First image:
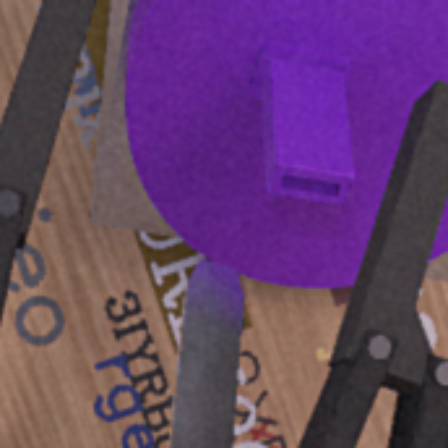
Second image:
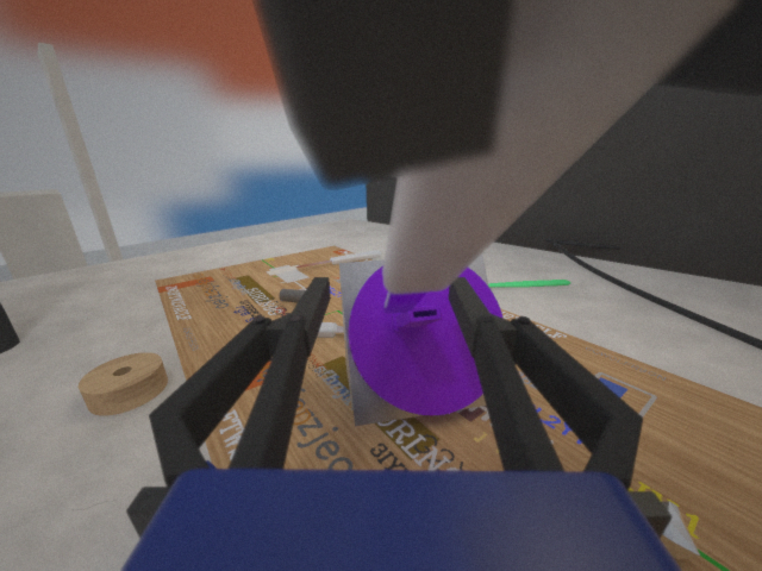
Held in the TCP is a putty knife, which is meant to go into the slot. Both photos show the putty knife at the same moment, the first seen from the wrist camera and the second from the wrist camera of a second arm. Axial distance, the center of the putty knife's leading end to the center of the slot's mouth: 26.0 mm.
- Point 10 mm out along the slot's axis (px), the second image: [431, 310]
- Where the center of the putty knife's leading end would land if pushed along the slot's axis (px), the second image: [386, 319]

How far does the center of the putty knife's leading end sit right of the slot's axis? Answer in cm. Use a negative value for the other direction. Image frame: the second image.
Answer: -2.0

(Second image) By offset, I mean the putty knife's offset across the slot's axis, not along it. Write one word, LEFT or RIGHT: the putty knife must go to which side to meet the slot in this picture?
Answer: RIGHT
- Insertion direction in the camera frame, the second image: [-0.14, 0.22, 0.96]

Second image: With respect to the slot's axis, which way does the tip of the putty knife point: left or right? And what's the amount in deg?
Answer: Right, 6 deg

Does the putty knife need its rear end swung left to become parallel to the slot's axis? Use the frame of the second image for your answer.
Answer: No
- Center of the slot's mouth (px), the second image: [425, 313]

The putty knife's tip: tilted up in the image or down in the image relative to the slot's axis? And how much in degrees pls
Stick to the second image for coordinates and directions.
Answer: Down, 1 deg

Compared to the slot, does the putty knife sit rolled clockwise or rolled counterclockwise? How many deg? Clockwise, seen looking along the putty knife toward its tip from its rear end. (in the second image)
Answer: Clockwise, 2 deg
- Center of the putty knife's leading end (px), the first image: [217, 265]
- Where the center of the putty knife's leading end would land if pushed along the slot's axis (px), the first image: [214, 173]
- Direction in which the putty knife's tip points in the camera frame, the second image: [-0.04, 0.24, 0.97]

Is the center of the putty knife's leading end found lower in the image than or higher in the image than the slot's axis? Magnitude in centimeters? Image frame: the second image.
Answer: Lower, 0.3 cm

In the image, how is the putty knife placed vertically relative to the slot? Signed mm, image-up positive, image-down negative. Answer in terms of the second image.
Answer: -3 mm
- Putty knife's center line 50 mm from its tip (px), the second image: [413, 280]
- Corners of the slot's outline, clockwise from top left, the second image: [413, 311], [436, 309], [437, 315], [413, 317]
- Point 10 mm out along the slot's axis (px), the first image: [313, 219]
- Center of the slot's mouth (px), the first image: [310, 185]
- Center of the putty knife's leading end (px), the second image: [396, 311]
